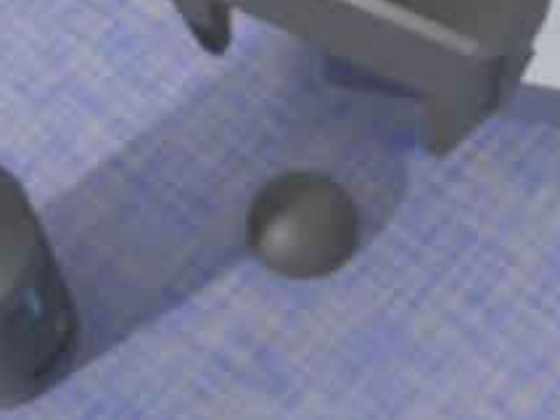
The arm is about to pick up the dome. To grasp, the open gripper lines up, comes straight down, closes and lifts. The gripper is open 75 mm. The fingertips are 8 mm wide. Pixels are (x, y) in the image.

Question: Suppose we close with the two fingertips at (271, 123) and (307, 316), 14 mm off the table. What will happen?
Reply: It slips out of the fingers as they lift.
